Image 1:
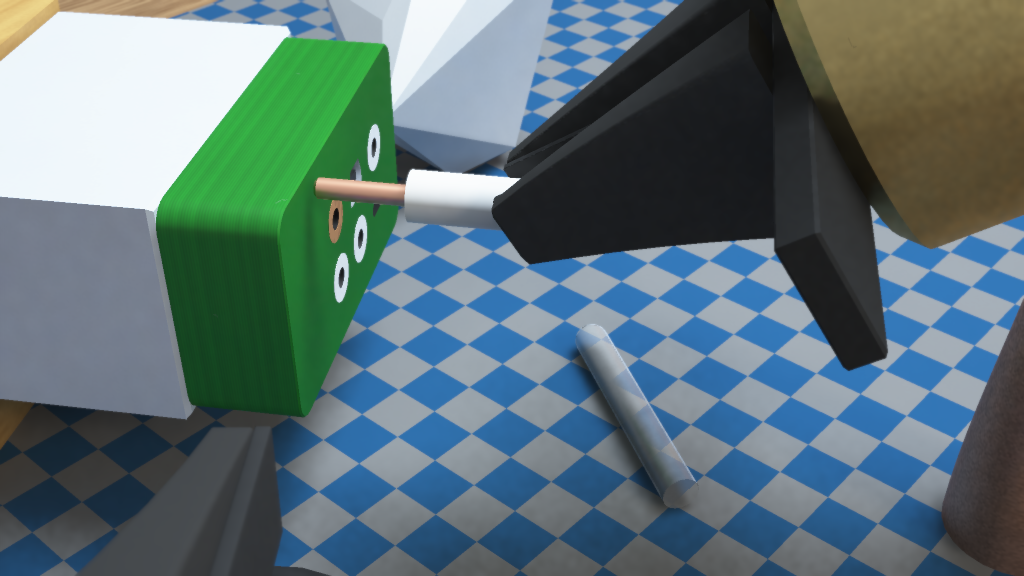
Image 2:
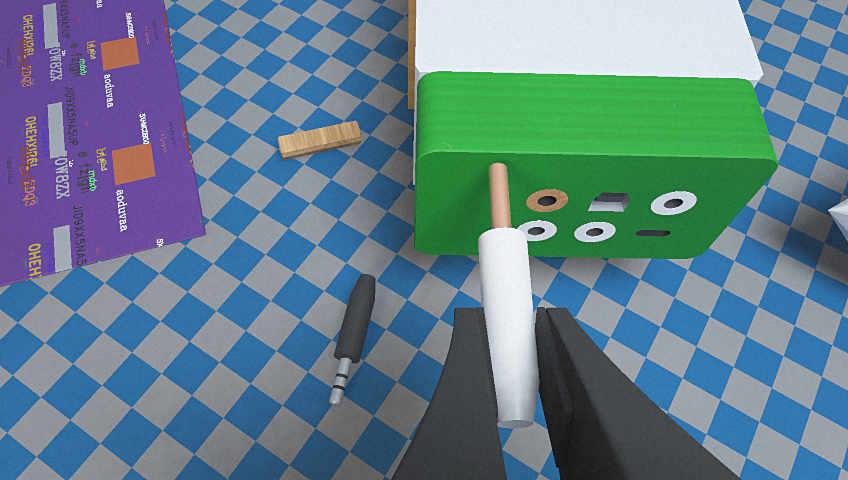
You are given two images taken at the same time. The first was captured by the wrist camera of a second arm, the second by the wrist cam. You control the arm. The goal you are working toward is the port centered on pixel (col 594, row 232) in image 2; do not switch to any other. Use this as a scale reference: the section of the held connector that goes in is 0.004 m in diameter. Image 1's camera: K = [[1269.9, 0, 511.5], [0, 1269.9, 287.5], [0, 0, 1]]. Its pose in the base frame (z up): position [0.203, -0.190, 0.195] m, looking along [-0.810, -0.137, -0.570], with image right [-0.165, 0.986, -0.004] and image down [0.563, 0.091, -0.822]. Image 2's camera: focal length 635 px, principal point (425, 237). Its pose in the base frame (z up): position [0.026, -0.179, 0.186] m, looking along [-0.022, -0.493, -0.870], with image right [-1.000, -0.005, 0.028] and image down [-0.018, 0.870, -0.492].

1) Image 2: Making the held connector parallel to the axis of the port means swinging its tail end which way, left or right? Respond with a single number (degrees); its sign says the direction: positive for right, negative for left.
0
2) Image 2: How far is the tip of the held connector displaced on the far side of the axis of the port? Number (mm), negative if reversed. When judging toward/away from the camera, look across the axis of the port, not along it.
-36.0
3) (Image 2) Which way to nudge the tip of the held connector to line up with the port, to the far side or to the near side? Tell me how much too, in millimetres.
far side, 36.0 mm
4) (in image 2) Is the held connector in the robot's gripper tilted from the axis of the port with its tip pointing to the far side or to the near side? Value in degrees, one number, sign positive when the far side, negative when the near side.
-1
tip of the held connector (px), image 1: (315, 187)
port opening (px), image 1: (360, 238)
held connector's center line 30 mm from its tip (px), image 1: (474, 201)
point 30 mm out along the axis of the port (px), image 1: (496, 250)
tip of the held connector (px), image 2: (497, 166)
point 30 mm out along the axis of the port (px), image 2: (610, 342)
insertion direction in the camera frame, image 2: [0.01, -0.87, 0.49]
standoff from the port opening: 1.4 mm
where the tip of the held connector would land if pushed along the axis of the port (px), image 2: (497, 161)
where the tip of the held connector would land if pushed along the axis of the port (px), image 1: (308, 187)
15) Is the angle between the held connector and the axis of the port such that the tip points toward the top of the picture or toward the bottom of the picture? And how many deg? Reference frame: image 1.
0°
